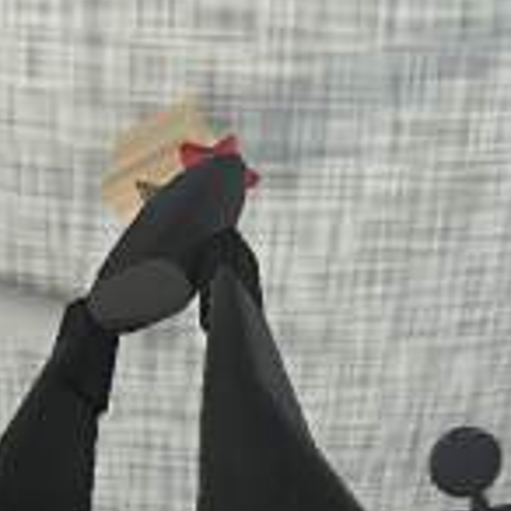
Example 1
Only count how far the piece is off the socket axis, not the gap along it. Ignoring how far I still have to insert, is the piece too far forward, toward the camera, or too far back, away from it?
It's too far forward.

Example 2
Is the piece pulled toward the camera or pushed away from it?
pulled

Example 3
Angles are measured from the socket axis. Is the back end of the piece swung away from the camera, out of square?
No

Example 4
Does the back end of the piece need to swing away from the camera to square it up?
Yes

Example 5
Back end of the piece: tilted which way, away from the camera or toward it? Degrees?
Toward the camera, 9°

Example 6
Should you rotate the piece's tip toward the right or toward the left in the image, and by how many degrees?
Toward the left, 9°

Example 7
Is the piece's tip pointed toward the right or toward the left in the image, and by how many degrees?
Toward the right, 9°

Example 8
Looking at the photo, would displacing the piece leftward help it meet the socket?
Yes

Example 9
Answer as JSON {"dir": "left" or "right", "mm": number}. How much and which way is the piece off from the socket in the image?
{"dir": "right", "mm": 11.8}
